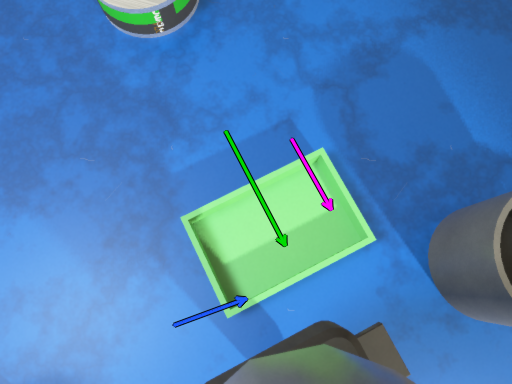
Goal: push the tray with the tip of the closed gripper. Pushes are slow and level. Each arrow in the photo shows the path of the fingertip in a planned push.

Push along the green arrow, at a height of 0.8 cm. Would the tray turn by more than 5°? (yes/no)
no
